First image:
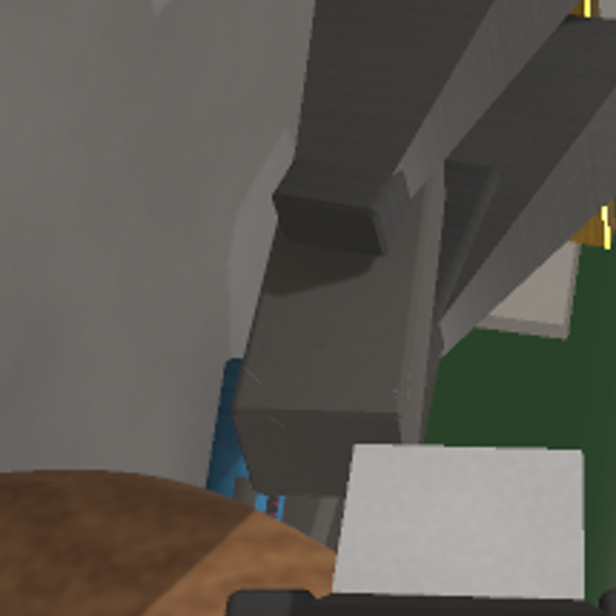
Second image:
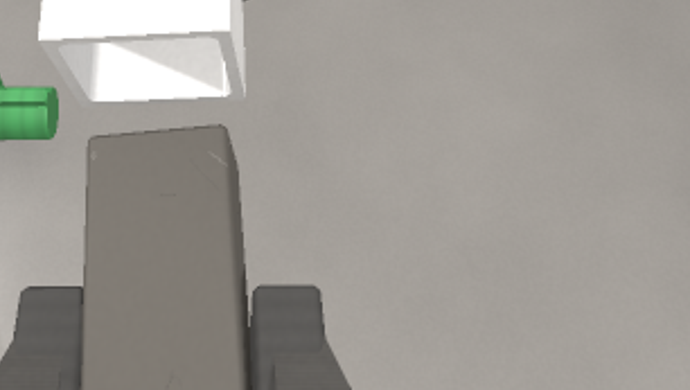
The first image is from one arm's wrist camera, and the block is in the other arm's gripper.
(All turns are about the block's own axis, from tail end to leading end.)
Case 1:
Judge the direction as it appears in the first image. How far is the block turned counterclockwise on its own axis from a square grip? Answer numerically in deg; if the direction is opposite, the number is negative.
-6
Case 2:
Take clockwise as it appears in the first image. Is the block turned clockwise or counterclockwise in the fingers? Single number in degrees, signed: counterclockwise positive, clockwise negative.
-6
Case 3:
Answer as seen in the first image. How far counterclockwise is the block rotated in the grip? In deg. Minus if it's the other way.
-6
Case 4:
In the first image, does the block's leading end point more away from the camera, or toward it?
Toward
